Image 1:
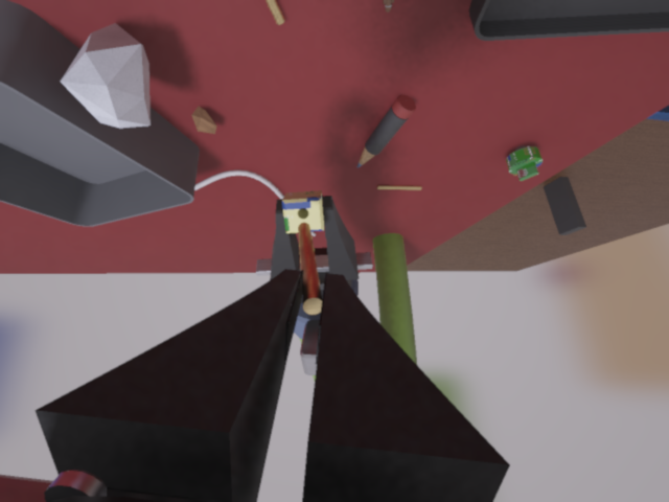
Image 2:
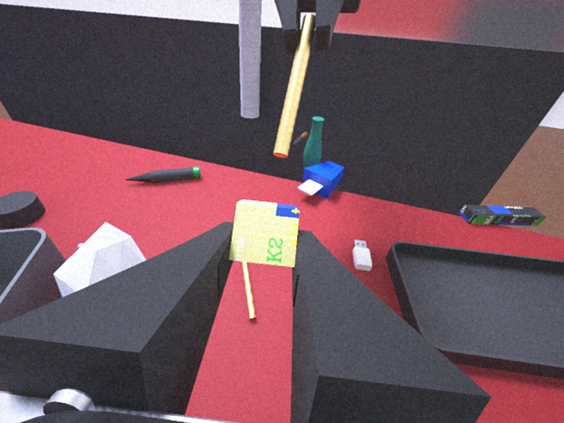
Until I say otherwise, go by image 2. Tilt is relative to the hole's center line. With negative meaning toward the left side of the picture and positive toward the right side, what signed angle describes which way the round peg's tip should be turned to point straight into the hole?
+6°

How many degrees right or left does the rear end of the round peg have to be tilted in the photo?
6° left.

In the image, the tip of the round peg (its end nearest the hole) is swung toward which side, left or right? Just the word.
left

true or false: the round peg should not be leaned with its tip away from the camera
true

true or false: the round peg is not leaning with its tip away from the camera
false

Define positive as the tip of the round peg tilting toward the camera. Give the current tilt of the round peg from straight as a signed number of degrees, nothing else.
-5

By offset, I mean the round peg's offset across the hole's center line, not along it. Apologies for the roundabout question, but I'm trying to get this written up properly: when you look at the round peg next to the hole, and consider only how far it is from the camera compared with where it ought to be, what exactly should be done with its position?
Move it farther from the camera

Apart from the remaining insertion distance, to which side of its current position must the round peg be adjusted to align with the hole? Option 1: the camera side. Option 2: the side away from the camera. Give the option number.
2

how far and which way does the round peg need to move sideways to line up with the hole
1.8 mm left

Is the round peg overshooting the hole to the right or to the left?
right
